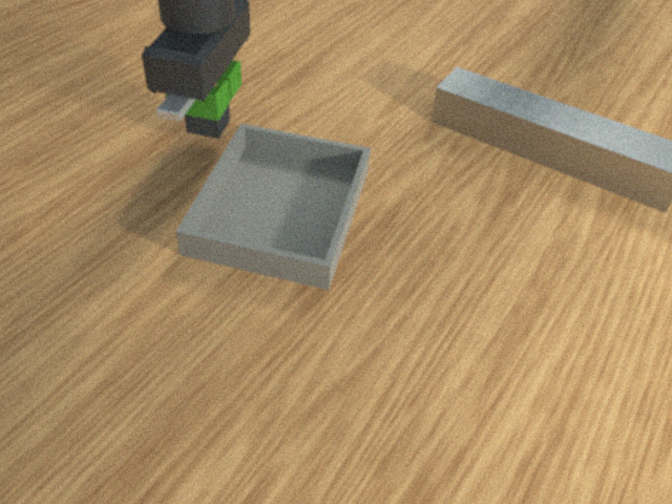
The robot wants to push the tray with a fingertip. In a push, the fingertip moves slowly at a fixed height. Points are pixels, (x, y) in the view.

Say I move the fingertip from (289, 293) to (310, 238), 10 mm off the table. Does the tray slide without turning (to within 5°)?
No.

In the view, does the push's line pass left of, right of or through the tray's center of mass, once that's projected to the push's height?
Right of it

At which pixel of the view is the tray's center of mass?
(280, 203)

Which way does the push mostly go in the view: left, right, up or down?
up
